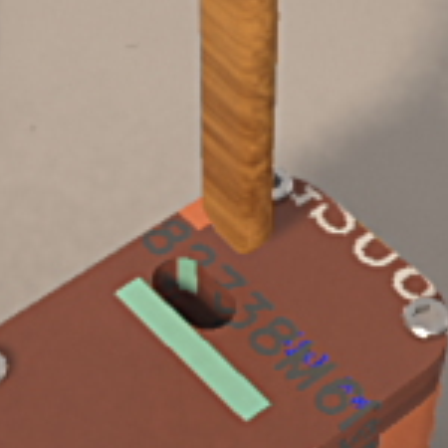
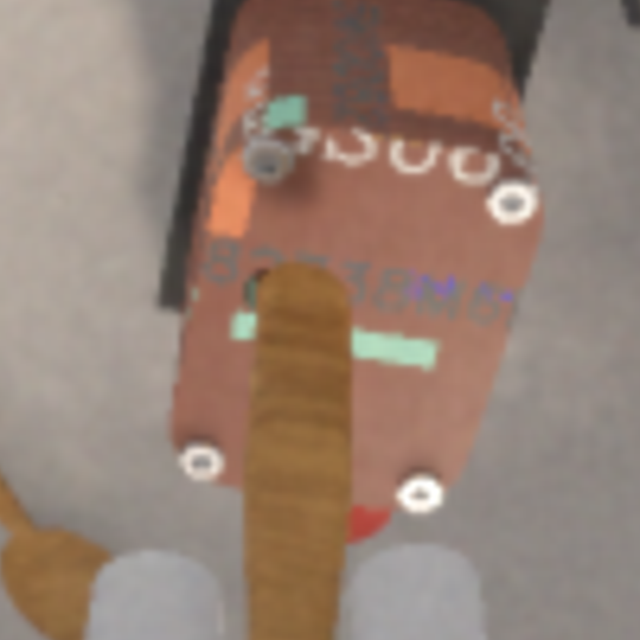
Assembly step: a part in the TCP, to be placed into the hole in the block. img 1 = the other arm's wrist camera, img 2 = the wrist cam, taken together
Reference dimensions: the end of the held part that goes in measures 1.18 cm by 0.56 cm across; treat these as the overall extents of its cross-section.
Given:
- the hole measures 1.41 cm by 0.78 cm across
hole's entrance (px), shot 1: (193, 293)
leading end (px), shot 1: (235, 236)
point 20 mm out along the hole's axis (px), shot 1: (191, 198)
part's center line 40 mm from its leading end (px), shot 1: (238, 17)
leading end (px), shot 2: (304, 274)
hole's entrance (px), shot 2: (294, 296)
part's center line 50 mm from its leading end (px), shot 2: (294, 544)
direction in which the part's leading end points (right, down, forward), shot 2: [0.04, -0.37, 0.93]
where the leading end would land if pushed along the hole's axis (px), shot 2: (304, 248)
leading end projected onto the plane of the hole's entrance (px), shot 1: (235, 264)

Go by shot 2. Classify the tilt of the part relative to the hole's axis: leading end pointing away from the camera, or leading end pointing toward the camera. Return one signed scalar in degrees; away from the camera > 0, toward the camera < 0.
+1

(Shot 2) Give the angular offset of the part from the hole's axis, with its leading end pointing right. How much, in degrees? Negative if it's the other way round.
+1

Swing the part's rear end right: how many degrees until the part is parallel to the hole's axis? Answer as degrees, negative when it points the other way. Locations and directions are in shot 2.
+1

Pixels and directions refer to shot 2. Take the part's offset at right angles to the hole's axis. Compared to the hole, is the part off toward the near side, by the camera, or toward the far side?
Toward the near side, 7.7 mm.

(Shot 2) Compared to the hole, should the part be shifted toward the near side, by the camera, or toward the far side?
Toward the far side, 7.7 mm.

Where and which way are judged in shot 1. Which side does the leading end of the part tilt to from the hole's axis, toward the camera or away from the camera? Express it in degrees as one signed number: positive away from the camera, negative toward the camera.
-1
